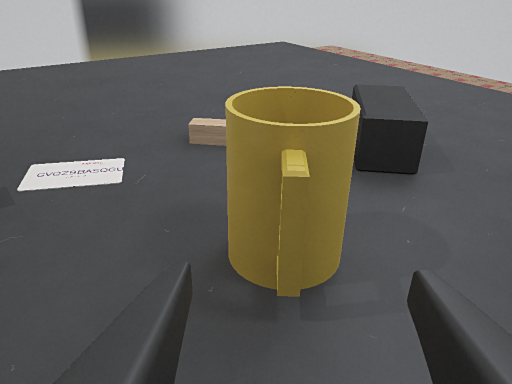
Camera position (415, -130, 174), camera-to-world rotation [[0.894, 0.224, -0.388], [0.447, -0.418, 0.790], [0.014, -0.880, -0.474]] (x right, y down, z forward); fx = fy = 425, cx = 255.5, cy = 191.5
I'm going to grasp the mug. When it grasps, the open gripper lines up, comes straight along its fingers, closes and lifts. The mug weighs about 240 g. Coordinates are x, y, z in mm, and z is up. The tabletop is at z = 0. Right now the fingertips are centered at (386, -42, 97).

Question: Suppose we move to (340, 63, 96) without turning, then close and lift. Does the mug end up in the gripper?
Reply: Yes.

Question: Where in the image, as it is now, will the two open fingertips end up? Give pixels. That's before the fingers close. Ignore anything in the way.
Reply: (232, 135) and (349, 138)

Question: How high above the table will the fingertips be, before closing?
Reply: 96 mm

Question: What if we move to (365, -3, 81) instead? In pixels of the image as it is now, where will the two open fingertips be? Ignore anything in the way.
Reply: (207, 235) and (363, 240)

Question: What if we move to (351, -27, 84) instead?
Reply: (134, 252) and (305, 258)

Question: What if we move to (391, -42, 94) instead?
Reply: (206, 291) and (425, 299)

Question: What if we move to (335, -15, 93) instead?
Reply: (119, 204) and (277, 209)
